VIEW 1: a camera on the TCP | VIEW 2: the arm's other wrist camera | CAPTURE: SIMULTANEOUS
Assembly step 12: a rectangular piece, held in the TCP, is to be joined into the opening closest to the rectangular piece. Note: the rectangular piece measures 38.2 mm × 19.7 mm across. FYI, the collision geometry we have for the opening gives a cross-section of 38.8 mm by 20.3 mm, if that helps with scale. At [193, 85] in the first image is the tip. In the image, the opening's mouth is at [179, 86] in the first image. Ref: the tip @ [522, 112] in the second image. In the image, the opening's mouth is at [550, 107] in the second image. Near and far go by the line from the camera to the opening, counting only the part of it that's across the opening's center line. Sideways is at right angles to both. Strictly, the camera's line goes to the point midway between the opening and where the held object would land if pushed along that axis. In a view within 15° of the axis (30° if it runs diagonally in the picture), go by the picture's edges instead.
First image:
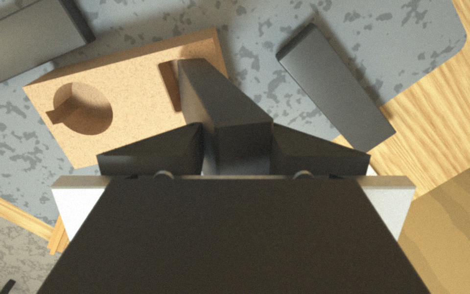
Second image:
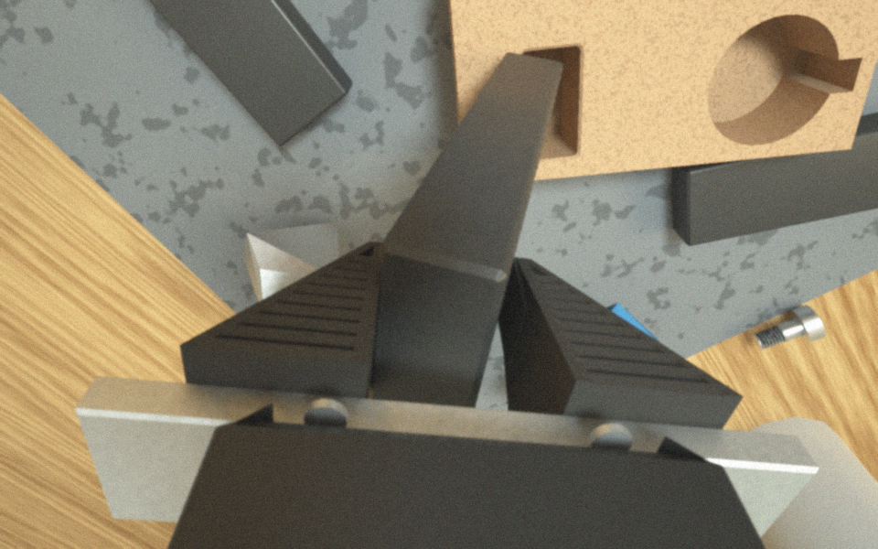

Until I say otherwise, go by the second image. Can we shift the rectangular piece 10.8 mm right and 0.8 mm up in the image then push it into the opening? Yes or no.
No. Swing the rectangular piece's back end 14.8° right and 3.6° up in the image, pivoting on its tip. Roll it 13.7° counterclockwise, as seen from its back end. Then make that move, and slide it straight in.
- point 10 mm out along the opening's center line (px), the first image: [177, 91]
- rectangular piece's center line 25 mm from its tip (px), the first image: [198, 95]
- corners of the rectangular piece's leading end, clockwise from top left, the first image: [178, 60], [203, 59], [206, 108], [183, 111]
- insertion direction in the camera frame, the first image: [-0.01, -0.52, 0.85]
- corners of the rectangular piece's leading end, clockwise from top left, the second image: [508, 54], [560, 65], [535, 165], [489, 155]
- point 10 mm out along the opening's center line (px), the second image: [556, 114]
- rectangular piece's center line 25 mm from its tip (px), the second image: [512, 137]
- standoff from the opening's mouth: 5.0 mm
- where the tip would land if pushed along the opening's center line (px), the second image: [520, 109]
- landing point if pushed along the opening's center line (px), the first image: [193, 83]
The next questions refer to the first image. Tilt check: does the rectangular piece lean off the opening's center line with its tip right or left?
left
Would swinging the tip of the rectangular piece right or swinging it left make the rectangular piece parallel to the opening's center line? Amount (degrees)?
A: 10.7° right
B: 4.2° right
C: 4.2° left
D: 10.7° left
A
